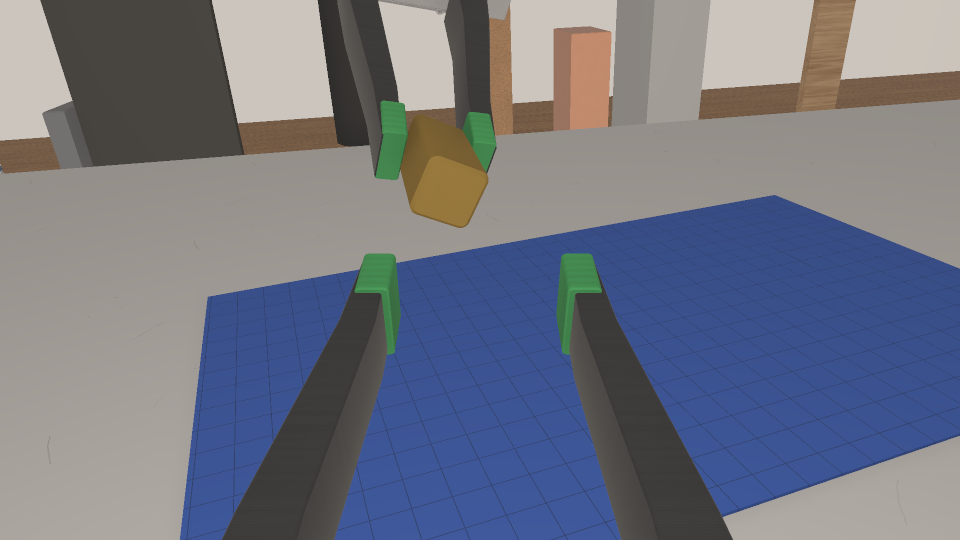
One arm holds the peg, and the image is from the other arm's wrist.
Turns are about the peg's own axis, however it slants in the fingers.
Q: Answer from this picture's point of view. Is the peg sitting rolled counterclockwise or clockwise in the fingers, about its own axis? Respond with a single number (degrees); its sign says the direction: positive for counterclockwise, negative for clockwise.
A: -14

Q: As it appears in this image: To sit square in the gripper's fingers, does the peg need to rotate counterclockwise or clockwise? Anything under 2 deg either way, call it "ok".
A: Counterclockwise
